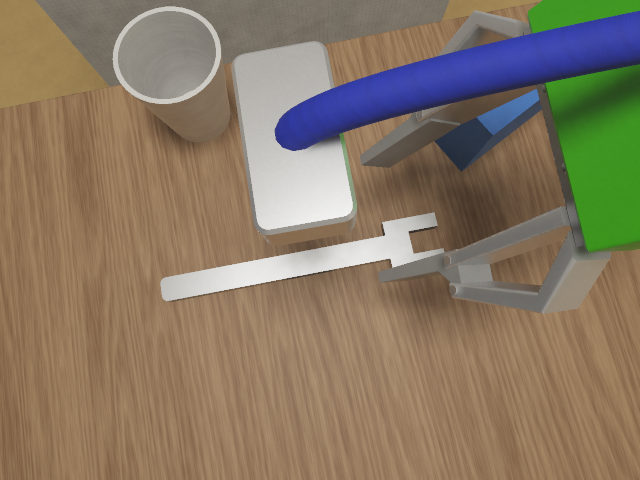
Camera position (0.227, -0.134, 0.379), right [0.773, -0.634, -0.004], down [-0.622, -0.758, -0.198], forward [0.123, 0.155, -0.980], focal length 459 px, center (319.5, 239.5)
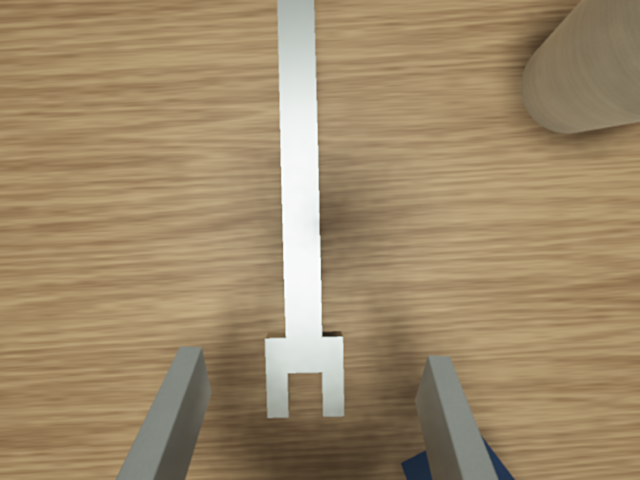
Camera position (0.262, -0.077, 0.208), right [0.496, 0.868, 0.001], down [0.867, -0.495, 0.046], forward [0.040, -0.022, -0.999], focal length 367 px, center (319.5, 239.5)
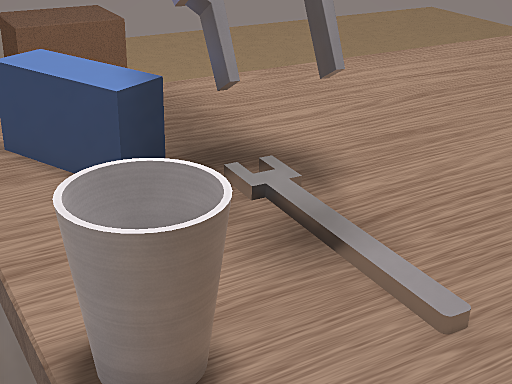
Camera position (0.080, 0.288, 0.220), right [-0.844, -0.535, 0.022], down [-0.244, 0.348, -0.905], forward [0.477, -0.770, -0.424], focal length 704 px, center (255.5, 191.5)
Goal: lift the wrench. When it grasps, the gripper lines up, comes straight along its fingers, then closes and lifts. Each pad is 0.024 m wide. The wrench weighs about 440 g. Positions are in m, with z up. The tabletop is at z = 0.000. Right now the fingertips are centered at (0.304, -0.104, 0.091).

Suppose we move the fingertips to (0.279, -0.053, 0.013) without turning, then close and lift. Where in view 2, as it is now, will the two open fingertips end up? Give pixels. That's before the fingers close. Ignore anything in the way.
(309, 226) and (440, 230)

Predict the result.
A finger hits the wrench on the way in.

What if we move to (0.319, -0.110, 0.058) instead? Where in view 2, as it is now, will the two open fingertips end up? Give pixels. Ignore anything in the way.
(234, 377) and (402, 384)

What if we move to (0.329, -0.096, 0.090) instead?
(264, 422) and (476, 430)

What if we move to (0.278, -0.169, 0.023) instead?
(113, 336) and (249, 341)
